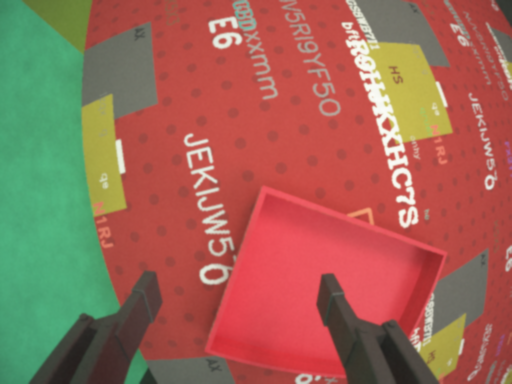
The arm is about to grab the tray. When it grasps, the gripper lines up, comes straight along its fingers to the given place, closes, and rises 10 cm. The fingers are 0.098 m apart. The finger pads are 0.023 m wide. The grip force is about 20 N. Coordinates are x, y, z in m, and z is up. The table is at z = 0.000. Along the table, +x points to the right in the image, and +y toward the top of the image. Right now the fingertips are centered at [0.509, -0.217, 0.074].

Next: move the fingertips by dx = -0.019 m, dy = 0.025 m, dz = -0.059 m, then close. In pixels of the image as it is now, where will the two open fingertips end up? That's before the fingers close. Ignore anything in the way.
[161, 233] and [276, 235]

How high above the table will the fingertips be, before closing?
0.015 m

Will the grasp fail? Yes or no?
No

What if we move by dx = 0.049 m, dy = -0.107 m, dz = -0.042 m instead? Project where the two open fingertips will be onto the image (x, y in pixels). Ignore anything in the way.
[242, 373] and [344, 364]

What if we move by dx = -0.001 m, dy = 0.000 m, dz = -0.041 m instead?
[176, 269] and [302, 270]

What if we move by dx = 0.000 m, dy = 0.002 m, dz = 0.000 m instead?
[159, 284] and [318, 286]

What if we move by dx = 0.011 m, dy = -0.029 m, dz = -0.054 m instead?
[196, 297] and [311, 296]

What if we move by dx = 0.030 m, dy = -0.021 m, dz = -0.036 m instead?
[216, 297] and [340, 293]

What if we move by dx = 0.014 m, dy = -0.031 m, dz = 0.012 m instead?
[181, 341] and [340, 337]
